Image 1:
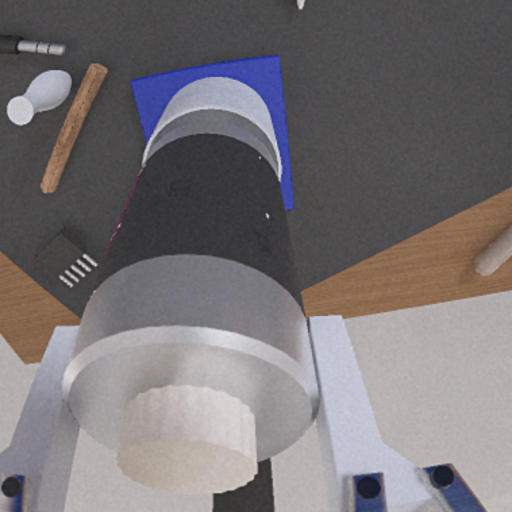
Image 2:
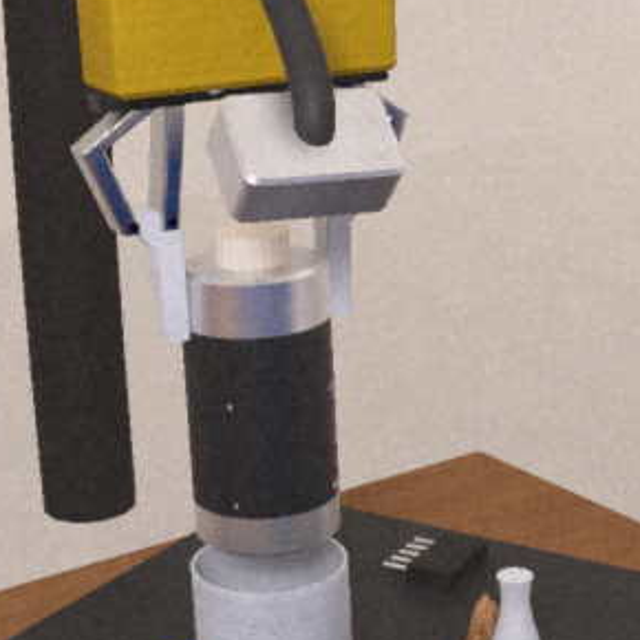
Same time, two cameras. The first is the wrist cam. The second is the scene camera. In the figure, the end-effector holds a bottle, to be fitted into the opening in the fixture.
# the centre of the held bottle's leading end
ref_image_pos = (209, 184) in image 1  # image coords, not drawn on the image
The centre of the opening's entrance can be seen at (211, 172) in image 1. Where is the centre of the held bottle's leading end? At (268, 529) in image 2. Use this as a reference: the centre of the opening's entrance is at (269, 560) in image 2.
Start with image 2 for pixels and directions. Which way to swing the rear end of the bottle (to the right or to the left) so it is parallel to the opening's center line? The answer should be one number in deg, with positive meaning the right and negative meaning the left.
0

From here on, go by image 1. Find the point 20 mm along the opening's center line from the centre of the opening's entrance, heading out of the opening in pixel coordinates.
(209, 192)

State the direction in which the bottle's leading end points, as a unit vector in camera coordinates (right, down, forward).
[-0.05, -0.69, 0.73]

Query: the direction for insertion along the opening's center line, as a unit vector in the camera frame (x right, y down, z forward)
[-0.05, -0.69, 0.72]

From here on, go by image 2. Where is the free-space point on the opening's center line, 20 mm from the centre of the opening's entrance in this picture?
(266, 514)

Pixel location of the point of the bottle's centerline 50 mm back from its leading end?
(261, 412)

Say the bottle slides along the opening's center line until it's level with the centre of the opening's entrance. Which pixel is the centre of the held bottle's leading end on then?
(270, 561)

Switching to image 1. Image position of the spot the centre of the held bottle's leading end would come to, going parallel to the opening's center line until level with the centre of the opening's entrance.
(211, 170)
